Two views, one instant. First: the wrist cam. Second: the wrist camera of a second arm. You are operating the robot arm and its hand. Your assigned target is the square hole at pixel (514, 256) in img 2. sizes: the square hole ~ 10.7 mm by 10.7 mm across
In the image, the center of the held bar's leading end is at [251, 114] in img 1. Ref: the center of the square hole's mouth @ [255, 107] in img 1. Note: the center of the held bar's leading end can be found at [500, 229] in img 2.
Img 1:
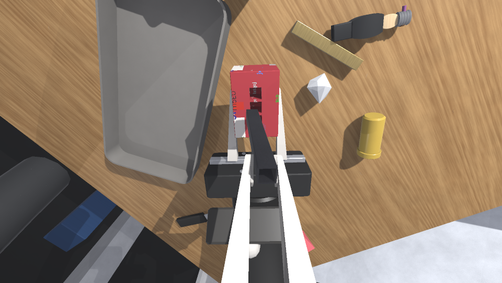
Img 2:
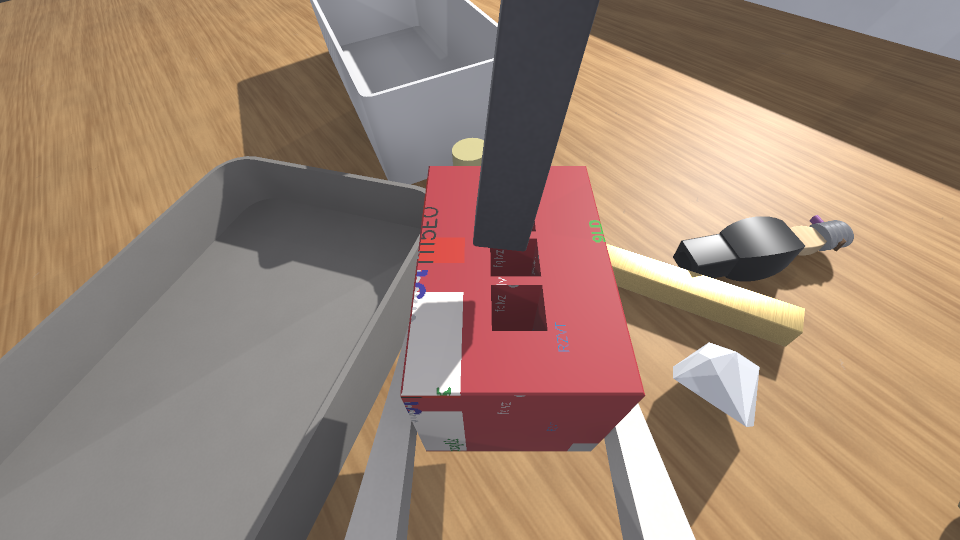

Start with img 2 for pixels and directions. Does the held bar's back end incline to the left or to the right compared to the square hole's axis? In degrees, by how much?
5° right
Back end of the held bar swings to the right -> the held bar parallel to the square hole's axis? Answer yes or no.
no
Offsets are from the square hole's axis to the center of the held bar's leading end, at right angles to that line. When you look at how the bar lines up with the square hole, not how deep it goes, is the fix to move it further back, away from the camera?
Yes
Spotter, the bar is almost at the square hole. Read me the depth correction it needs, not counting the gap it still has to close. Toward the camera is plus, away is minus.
-3.0 mm
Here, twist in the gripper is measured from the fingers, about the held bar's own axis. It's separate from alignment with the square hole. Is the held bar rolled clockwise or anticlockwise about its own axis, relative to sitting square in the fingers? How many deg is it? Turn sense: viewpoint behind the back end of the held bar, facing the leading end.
0°
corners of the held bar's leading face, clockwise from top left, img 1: [246, 109], [257, 109], [257, 120], [246, 120]
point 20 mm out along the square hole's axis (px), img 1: [256, 115]
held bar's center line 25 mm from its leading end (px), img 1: [254, 125]
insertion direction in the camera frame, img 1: [0.01, -0.46, 0.89]
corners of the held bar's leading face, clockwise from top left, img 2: [475, 208], [525, 213], [526, 251], [472, 246]
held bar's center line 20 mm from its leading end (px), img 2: [518, 138]
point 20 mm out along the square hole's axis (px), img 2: [522, 186]
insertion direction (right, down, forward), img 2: [0.00, 0.60, 0.80]
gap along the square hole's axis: 11.6 mm
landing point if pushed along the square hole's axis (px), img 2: [497, 266]
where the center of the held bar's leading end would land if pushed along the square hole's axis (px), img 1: [251, 110]
